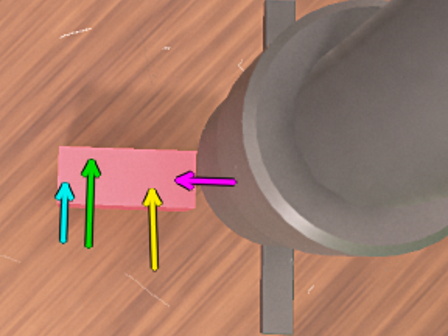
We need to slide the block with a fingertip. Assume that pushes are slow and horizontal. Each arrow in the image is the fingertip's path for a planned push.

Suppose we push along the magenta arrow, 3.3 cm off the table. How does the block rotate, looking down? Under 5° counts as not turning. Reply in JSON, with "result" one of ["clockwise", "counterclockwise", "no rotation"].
{"result": "no rotation"}
